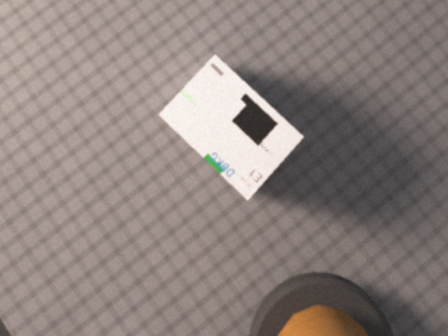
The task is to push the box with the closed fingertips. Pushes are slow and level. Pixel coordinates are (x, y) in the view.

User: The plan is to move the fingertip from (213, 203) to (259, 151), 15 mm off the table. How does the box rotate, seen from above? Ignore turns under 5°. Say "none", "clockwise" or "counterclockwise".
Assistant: counterclockwise
